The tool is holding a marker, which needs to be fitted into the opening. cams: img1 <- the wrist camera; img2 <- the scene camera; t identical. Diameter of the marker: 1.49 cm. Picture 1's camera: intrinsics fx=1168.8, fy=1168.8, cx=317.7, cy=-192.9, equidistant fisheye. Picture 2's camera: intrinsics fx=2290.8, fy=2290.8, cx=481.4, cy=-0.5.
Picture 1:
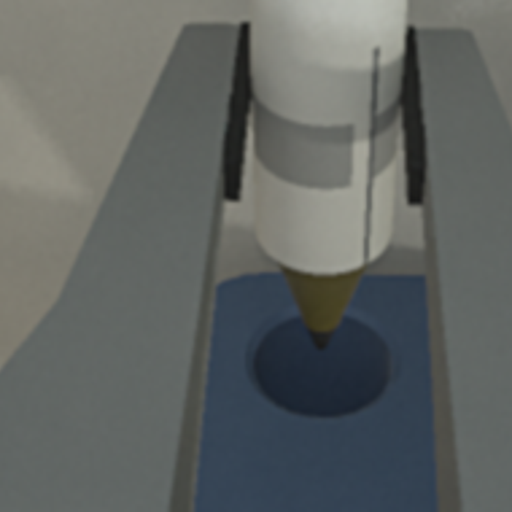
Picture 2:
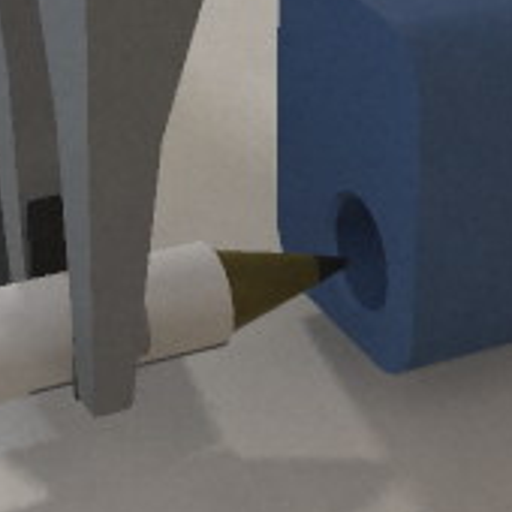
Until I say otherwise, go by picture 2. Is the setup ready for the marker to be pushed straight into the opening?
Yes. It's lined up and straight, so push it straight in.
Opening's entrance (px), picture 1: (323, 358)
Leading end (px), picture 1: (320, 345)
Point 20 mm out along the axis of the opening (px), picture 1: (326, 246)
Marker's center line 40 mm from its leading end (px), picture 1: (326, 88)
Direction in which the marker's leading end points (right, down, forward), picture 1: [-0.01, 0.91, 0.41]
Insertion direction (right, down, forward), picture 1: [-0.01, 0.91, 0.41]
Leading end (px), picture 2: (345, 261)
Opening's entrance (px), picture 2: (356, 255)
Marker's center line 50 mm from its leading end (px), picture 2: (8, 342)
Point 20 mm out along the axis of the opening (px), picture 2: (228, 285)
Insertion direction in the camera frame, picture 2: [0.86, -0.16, 0.48]
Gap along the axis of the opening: 1.9 mm
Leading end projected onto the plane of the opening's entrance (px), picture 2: (357, 258)
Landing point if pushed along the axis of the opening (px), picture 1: (320, 355)
